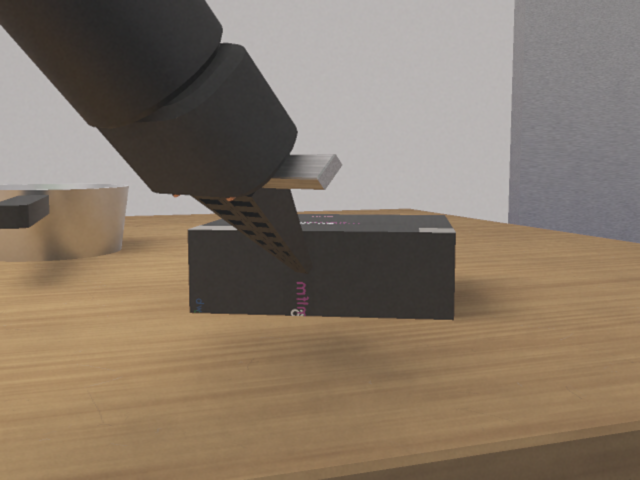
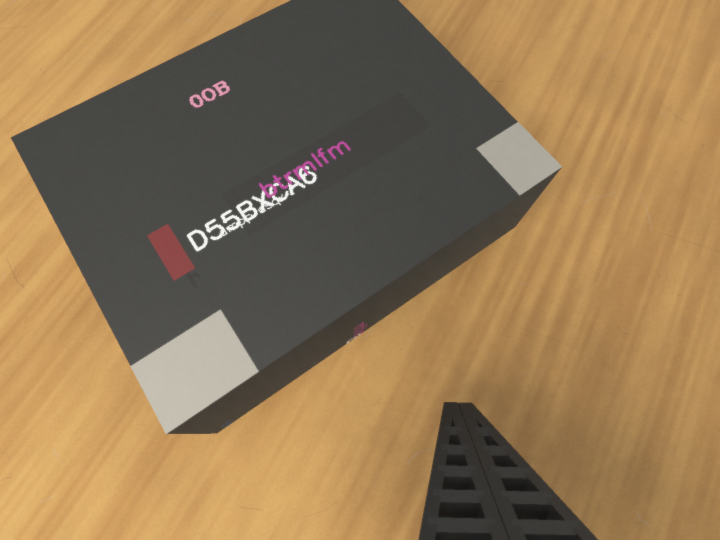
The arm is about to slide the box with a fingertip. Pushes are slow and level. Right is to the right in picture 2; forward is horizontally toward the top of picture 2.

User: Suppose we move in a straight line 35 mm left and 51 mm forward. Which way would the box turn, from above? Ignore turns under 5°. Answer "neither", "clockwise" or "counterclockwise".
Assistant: neither

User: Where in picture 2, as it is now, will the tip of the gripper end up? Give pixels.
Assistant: (335, 242)

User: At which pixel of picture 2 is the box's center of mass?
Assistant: (293, 187)

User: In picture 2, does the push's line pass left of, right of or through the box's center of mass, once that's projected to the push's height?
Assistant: Through it

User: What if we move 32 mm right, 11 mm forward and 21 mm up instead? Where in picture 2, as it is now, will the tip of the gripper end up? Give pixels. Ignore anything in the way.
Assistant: (600, 355)

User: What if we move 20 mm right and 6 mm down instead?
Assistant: (519, 409)

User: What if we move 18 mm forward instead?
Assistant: (452, 344)
